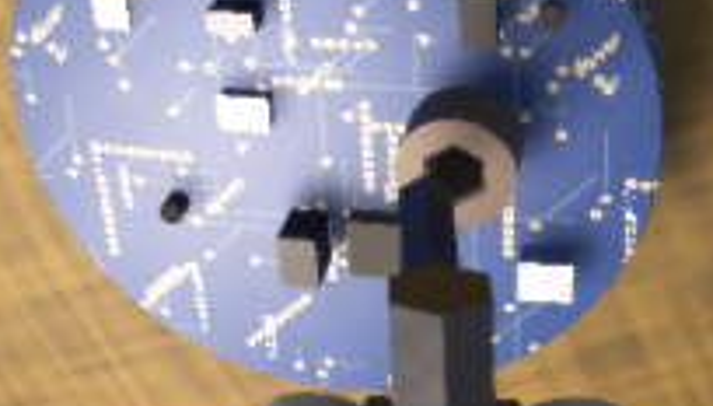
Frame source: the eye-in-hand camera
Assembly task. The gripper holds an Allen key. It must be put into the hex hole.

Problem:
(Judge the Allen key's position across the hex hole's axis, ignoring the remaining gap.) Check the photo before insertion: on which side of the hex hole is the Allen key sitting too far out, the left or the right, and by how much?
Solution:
The left, 3 mm
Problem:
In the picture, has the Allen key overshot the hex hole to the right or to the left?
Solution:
It has overshot to the left.
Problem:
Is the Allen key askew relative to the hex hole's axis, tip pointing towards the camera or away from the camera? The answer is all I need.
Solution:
Away
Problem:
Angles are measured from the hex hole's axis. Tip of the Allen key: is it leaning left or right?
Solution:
Left.
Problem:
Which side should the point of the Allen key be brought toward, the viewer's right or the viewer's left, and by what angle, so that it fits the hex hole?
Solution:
The viewer's right, 8°
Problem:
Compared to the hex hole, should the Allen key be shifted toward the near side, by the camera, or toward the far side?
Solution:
Toward the far side, 1 mm.
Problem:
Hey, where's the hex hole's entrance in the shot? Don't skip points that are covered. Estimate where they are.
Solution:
(454,175)
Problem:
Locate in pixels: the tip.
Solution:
(425,199)
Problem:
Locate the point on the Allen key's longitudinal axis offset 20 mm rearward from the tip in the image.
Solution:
(429,268)
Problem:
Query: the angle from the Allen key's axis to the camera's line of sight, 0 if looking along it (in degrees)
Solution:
23
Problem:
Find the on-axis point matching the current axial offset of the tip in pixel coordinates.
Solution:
(444,211)
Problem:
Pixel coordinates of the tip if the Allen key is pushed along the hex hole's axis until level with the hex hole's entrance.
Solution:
(437,163)
